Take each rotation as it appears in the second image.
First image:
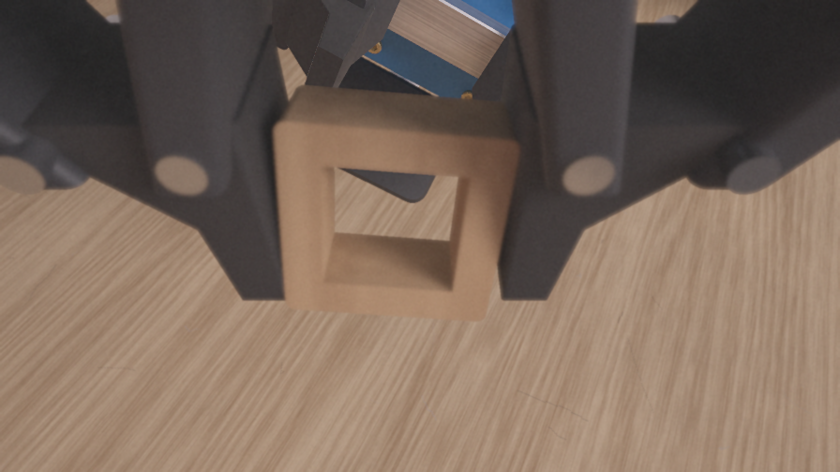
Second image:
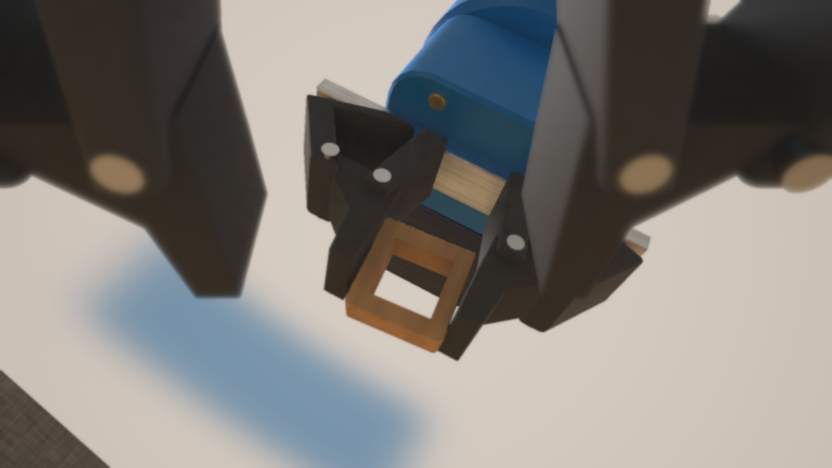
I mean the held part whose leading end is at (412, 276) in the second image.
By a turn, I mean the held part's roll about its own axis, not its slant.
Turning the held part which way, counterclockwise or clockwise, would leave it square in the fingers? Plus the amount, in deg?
clockwise, 5°
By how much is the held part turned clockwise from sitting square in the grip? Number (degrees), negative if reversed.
-5
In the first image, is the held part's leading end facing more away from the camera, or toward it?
away
